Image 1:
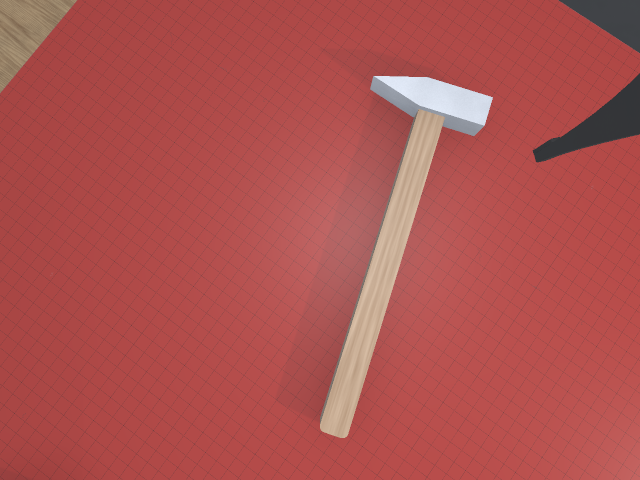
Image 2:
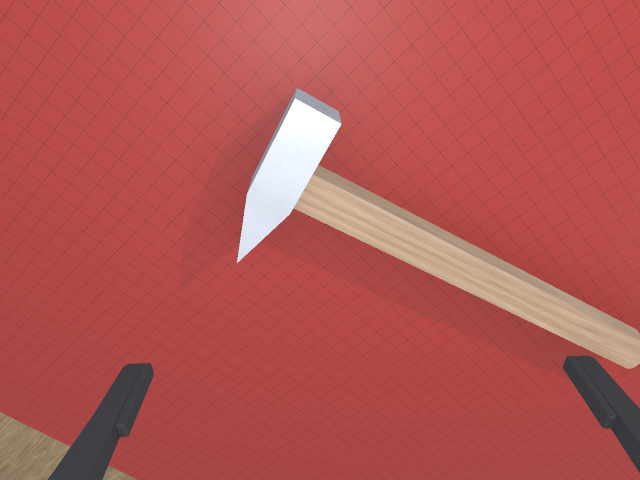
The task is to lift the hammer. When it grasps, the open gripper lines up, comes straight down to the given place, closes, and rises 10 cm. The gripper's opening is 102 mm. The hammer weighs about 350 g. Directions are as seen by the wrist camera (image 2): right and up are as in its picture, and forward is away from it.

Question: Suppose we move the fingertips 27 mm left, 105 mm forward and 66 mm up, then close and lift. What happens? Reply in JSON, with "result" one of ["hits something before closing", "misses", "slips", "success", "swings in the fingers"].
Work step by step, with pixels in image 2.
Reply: Open fingertips: (181, 170) and (388, 167)
Their height above the table: 13 mm
Way in: clear.
The fingers overlap it by 10 mm from their tips.
Width at the pads: 28 mm
Once gripped, the pads press on it about 30° from head-on.
Weight: about 350 g
Center of mass: (319, 189), 19 mm horizontally from the middle of where it's gripped
The pads can hold that.
Answer: {"result": "success"}

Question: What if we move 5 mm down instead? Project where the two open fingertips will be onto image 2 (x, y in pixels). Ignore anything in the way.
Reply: (153, 388) and (563, 381)

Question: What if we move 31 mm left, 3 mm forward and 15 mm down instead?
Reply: (36, 425) and (437, 418)
